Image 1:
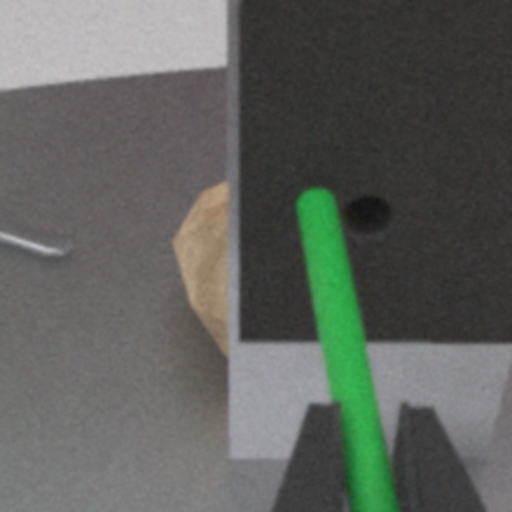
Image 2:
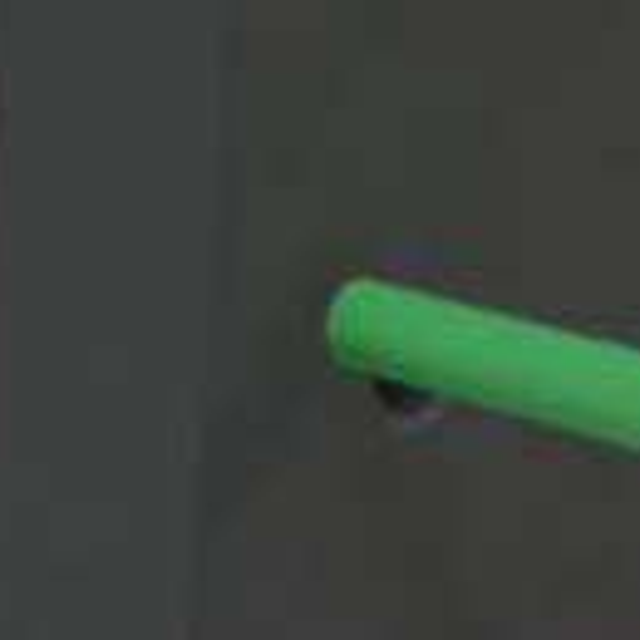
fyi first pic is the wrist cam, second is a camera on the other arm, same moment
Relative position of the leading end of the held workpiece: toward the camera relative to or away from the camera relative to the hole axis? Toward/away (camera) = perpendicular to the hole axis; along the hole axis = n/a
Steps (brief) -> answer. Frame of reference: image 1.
Image 1: tip at [316, 204], hole at [367, 218]
Image 2: tip at [356, 323], hole at [418, 365]
Let g be the gap along the axis, d the offset away from image 1's camera, and s the offset to the right in image 1
s ≈ -7.3 mm
In image 1 it looks -3.3 mm out along the axis: 0.58 g + 0.81 d + 0.03 s = -3.3
In image 2 it looks -1.8 mm across the axis (down is positive): 0.92 d - 0.4 s = -1.8
Solving: g = 1.9 mm, d = -5.1 mm
So: Toward
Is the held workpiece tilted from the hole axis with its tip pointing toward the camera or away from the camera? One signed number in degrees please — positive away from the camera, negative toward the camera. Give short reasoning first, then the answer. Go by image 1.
If it were straight, the held workpiece would be seen about 35° from end-on
It's seen about 38° from end-on
Its tail end leans 38 - 35 = 3° away from the camera, so its tip points toward the camera
So: -3
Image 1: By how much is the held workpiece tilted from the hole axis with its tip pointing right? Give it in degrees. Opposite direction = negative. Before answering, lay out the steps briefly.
Tip at [316, 204]
50 mm back along its center line: [367, 474]
If it were straight, that would be at [341, 461]
The difference has a component of 23.7 px right
At about 8.96 px/mm, that's 23.7 / 8.96 = 2.6 mm
Its tail end leans asin(2.6 / 50) = 3° that way, so its tip points left
So: -3
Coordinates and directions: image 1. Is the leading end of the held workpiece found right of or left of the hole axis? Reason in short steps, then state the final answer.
Tip at [316, 204], hole at [367, 218]
Gap along the axis ≈ 1.9 mm
Pushed straight in, it lands at [315, 197]
Its miss has a component of 48.6 px left
Scale that way ≈ 6.68 px/mm
Offset = 48.6 / 6.68 = 7.3 mm
So: Left
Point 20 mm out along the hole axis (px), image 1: [381, 302]
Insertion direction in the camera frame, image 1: [-0.02, -0.72, 0.69]
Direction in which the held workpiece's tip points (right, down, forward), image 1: [-0.09, -0.75, 0.65]
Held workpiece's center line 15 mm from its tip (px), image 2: [536, 372]
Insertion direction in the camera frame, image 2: [-0.76, -0.18, 0.62]
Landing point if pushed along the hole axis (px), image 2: [335, 318]
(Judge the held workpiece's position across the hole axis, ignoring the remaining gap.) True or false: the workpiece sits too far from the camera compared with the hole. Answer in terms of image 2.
False
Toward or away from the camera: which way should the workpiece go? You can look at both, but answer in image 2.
Away from the camera
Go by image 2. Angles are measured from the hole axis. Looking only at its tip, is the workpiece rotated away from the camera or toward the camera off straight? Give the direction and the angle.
Toward the camera, 4°
